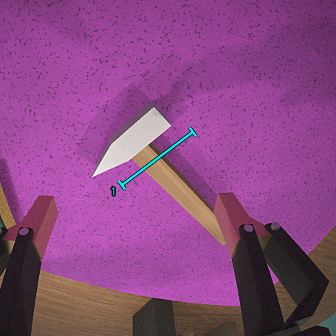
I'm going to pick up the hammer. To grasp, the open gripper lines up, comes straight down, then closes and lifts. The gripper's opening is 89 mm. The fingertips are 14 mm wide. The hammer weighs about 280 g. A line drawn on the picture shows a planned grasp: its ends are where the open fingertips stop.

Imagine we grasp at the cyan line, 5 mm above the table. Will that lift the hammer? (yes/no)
yes
